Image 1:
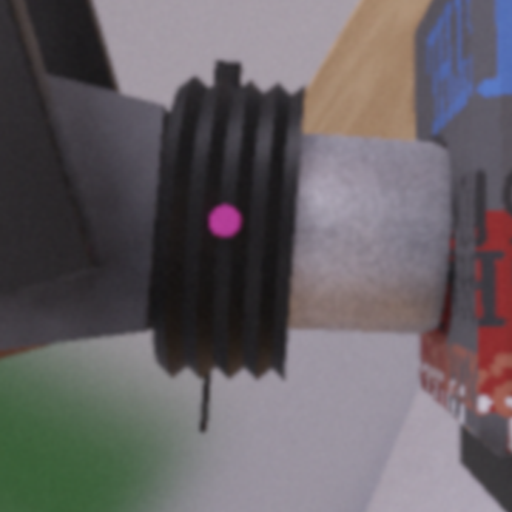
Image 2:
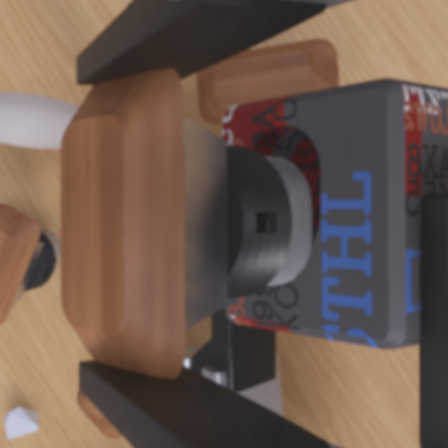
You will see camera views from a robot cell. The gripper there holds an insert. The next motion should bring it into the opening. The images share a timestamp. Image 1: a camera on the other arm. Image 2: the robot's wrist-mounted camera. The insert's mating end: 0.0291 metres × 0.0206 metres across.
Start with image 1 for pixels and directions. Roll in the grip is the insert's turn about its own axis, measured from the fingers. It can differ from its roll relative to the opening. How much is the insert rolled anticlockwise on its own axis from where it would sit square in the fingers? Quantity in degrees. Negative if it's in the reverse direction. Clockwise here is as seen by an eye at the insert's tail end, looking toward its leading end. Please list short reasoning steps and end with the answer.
Across its leading end, its midline runs from (428, 328) to (439, 152)
Square in the fingers, that would run from (428, 328) to (439, 152)
So it's rolled about 0°
So: 0

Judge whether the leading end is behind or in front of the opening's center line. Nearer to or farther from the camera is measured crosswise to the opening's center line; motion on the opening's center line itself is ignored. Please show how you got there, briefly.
Image 1: leading end at (434, 239), opening at (435, 239)
Image 2: leading end at (275, 220), opening at (278, 192)
Let g be the gap along the axis, d the offset away from image 1's camera, and s the offset downward in image 1
s ≈ 0.0 mm
In image 1 it looks 0.1 mm out along the axis: 0.99 g + 0.12 d = 0.1
In image 2 it looks 6.6 mm across the axis (down is positive): -1.0 d + 0.01 s = 6.6
Solving: g = 0.9 mm, d = -6.6 mm
So: In front

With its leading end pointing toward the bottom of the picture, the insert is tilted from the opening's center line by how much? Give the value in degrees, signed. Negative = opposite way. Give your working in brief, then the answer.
Leading end at (434, 239)
30 mm back along its center line: (152, 223)
If it were straight, that would be at (151, 246)
The difference has a component of 22.5 px toward the top of the picture
At about 9.46 px/mm, that's 22.5 / 9.46 = 2.4 mm
Its tail end leans asin(2.4 / 30) = 5° that way, so its leading end points toward the bottom of the picture
So: 5
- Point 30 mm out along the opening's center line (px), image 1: (167, 245)
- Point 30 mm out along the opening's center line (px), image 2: (176, 190)
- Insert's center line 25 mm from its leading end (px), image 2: (198, 222)
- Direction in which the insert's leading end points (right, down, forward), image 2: [0.76, 0.00, 0.64]
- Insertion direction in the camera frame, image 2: [0.81, -0.01, 0.58]
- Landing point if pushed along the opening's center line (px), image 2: (278, 220)
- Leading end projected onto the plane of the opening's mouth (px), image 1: (442, 239)

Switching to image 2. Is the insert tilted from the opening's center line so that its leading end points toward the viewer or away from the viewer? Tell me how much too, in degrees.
5° away
